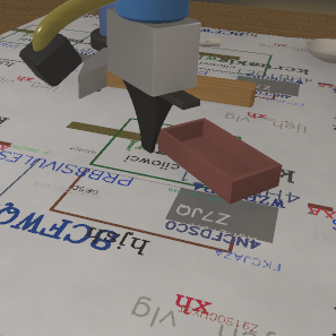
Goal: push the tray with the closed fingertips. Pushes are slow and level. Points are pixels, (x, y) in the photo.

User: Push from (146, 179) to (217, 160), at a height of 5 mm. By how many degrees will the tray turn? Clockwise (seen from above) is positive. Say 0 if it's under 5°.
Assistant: 0

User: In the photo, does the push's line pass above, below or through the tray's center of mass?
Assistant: Through it

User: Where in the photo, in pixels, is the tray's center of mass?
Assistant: (215, 159)

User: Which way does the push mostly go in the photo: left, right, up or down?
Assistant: right
